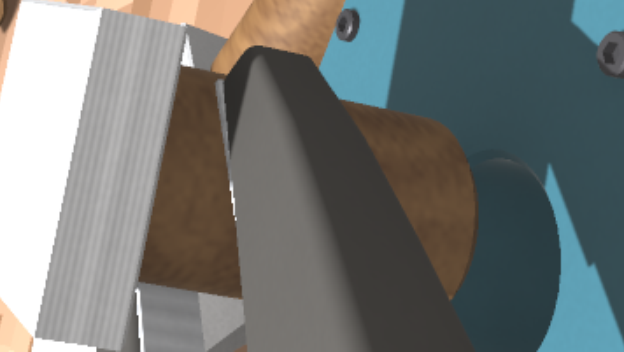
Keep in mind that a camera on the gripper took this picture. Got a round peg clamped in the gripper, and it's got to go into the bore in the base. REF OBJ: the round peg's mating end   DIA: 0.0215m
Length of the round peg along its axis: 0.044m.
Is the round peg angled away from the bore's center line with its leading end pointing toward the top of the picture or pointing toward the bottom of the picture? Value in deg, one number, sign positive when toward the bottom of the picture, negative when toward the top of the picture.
0

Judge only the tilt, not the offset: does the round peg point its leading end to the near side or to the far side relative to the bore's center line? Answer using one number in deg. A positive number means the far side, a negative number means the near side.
0

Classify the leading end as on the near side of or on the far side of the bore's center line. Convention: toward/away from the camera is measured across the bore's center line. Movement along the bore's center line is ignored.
Far side

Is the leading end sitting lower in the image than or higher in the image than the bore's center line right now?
Higher

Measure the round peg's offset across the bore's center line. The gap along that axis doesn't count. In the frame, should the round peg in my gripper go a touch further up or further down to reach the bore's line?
down

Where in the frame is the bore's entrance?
[485, 263]

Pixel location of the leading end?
[425, 222]

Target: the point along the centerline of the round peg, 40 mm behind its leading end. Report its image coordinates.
[67, 153]

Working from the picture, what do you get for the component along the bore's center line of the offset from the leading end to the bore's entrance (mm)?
5.3 mm

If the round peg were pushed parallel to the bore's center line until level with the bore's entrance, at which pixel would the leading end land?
[469, 230]
